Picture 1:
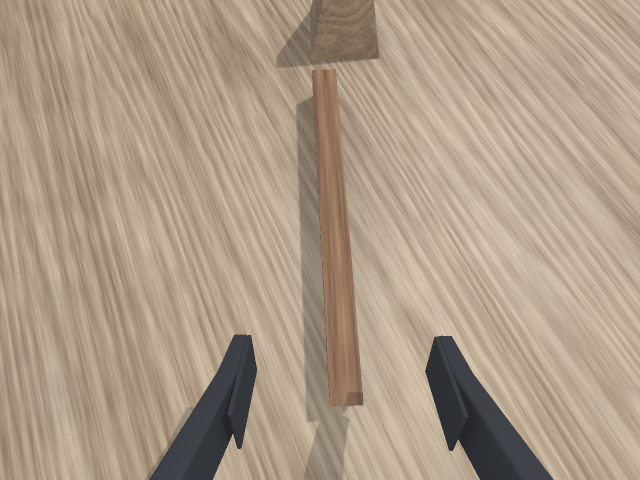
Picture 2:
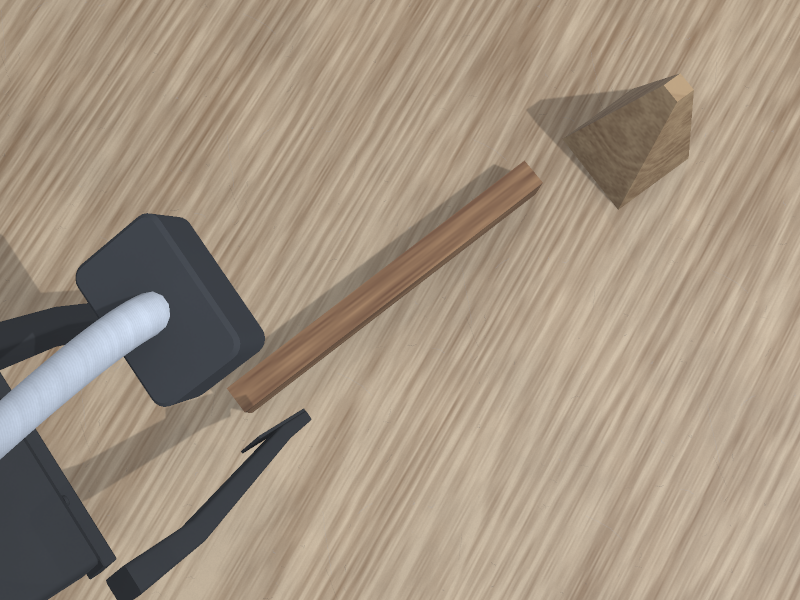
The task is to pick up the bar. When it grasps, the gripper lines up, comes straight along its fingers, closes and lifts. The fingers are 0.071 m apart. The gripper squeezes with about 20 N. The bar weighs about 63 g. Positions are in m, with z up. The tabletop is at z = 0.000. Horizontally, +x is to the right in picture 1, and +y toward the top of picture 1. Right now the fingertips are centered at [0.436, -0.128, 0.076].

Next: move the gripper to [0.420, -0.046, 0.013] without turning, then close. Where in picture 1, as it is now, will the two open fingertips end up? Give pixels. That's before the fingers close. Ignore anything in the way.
[257, 221] and [363, 222]

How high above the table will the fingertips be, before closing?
0.013 m

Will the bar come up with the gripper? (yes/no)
yes
